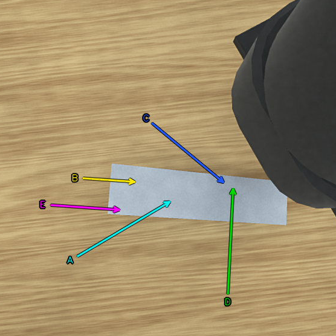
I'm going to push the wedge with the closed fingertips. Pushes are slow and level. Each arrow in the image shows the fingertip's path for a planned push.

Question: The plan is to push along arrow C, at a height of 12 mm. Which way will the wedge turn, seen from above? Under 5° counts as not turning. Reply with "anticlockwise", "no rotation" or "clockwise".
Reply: clockwise
